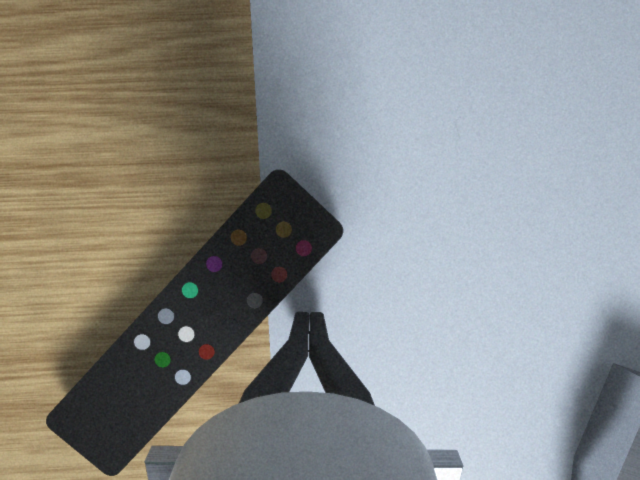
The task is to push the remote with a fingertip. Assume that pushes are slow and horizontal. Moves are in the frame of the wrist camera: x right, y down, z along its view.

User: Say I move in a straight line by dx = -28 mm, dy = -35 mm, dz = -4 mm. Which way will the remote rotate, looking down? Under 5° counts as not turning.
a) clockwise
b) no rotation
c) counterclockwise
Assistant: c

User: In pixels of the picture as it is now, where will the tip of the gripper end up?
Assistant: (248, 249)
